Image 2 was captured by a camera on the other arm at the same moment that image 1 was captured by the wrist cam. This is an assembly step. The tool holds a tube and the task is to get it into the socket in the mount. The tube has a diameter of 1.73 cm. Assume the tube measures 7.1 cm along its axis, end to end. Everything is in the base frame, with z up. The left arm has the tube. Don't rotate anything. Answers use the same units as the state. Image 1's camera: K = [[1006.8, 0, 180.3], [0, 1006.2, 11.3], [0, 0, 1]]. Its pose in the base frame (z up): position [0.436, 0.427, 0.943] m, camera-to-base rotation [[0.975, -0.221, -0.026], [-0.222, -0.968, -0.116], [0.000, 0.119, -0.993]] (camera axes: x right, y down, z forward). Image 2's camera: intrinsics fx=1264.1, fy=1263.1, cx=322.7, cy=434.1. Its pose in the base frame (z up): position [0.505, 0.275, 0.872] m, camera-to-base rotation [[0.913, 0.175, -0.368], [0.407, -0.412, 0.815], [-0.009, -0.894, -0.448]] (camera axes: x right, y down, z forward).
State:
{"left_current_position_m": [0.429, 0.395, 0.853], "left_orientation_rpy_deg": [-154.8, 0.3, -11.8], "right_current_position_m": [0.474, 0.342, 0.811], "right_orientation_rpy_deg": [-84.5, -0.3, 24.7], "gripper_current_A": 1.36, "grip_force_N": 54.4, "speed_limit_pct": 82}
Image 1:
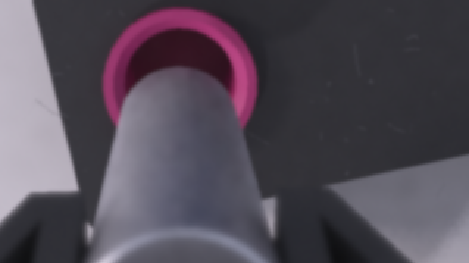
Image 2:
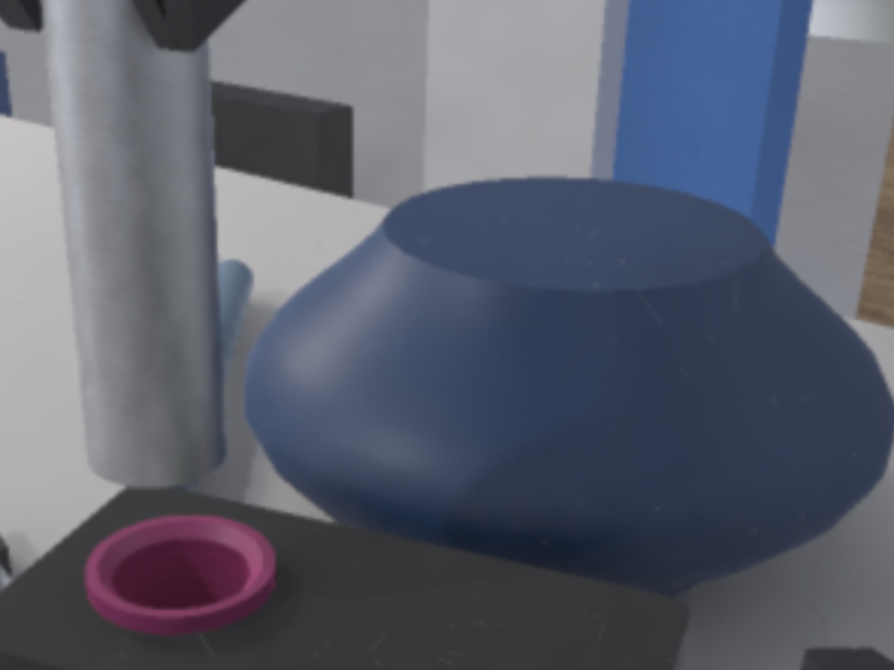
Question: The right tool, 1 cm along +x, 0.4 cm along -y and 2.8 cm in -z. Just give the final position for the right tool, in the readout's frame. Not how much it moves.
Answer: [0.484, 0.338, 0.783]
